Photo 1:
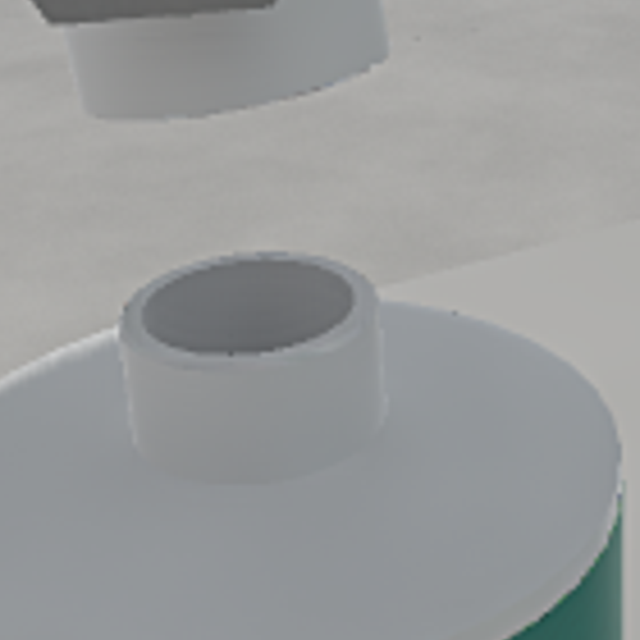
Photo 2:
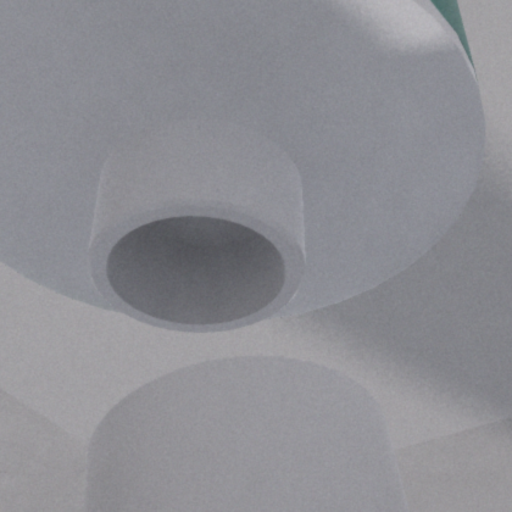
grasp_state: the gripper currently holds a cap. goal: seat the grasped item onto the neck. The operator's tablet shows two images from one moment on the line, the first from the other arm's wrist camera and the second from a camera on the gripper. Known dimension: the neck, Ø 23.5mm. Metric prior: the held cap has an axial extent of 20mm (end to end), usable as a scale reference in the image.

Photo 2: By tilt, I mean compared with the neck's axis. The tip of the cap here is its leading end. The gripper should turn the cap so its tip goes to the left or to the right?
So the tip goes to the right.
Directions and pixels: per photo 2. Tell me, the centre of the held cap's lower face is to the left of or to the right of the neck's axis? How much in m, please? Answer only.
0.005 m right
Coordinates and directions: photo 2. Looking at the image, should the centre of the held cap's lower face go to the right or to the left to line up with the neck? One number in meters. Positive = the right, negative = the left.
-0.005
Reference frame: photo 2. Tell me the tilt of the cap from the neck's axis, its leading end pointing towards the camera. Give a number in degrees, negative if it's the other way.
-8
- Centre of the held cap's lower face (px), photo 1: (237, 78)
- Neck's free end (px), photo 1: (248, 304)
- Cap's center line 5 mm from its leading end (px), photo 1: (225, 22)
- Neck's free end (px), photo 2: (196, 273)
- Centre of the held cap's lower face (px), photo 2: (238, 452)
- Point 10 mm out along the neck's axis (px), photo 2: (191, 357)
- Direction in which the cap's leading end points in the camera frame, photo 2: [-0.11, -0.56, 0.82]
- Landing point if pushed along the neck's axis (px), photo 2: (241, 273)
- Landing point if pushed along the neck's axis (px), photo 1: (257, 281)
